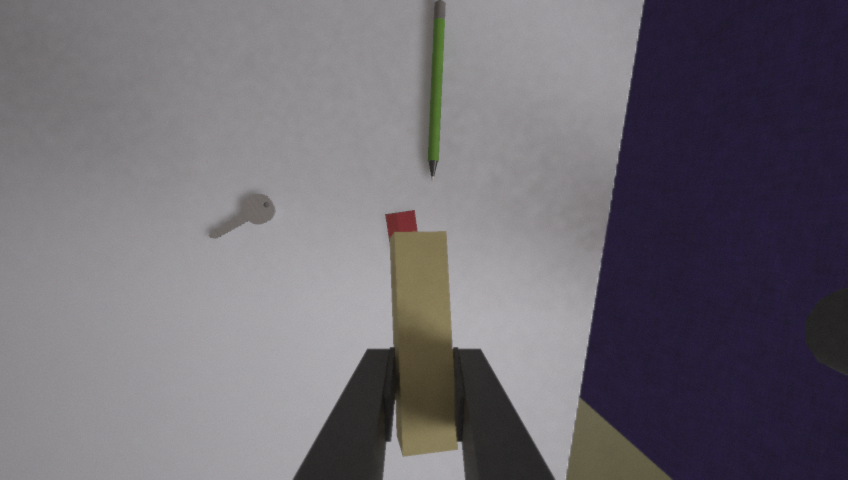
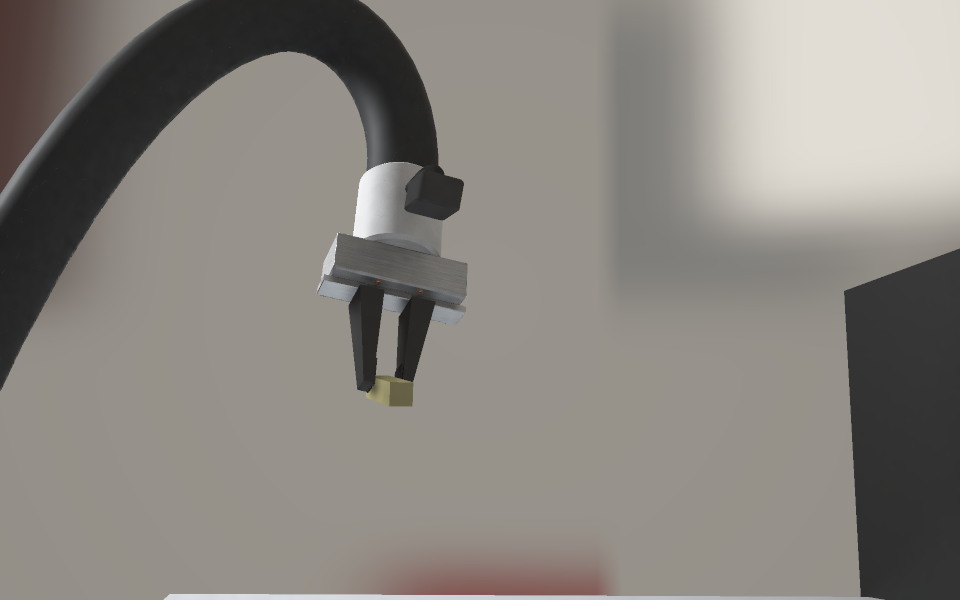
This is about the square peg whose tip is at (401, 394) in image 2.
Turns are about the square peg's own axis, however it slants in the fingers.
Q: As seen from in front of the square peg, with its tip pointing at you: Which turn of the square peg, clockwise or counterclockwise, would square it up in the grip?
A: clockwise
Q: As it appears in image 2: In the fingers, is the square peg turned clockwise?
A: no
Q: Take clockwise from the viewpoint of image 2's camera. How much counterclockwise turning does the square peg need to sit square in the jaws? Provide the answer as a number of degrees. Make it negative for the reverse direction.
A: -10
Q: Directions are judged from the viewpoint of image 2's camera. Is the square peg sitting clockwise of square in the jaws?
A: no
